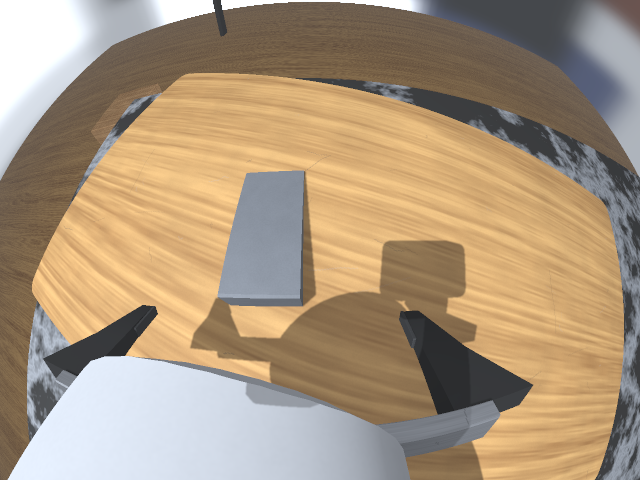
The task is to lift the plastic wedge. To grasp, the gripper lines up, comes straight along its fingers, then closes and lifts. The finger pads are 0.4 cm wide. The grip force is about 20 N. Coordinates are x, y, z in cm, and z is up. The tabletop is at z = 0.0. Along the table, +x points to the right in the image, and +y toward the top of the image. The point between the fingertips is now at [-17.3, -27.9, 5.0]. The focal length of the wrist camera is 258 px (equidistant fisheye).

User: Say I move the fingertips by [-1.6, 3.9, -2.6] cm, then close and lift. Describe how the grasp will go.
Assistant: The fingers miss it, and close on air.
